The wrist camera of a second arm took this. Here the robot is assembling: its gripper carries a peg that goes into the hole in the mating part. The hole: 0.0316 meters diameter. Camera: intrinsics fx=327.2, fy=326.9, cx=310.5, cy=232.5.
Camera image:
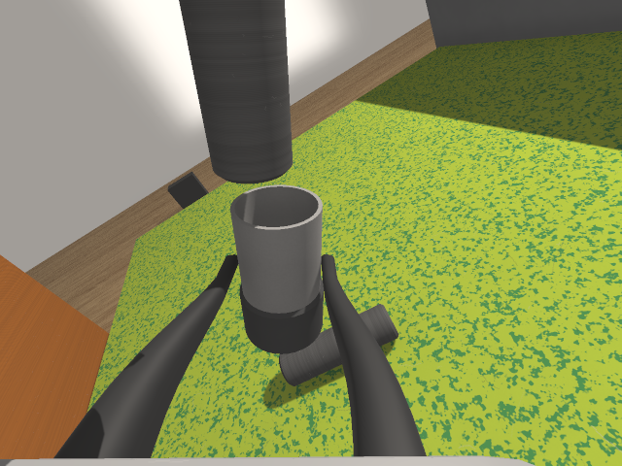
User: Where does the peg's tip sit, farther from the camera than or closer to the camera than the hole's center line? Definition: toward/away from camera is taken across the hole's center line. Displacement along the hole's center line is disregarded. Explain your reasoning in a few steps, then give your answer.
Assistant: Tip at (253, 169), hole at (276, 204)
Gap along the axis ≈ 14.0 mm
Pushed straight in, it lands at (257, 203)
Its miss has a component of 2.3 px farther from the camera
Scale that way ≈ 1.26 px/mm
Offset = 2.3 / 1.26 = 1.8 mm
Final answer: Farther
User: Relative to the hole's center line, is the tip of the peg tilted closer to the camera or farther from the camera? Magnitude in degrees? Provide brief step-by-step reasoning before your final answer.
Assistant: If it were straight, the peg would be seen about 68° from end-on
It's seen about 67° from end-on
Its tail end leans 68 - 67 = 1° closer to the camera, so its tip points farther from the camera
Final answer: Farther, 1°
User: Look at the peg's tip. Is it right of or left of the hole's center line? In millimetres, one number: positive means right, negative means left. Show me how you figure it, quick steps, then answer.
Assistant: Tip at (253, 169), hole at (276, 204)
Gap along the axis ≈ 14.0 mm
Pushed straight in, it lands at (257, 203)
Its miss has a component of 19.3 px left
Scale that way ≈ 2.66 px/mm
Offset = 19.3 / 2.66 = 7.3 mm
Final answer: -7.3
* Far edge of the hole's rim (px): (274, 186)
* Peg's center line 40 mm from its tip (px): (237, 39)
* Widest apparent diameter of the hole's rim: 84 px
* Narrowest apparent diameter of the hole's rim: 40 px
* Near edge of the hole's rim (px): (279, 226)
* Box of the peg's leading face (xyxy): [219, 156, 287, 183]
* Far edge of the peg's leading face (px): (253, 156)
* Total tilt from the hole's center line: 1°
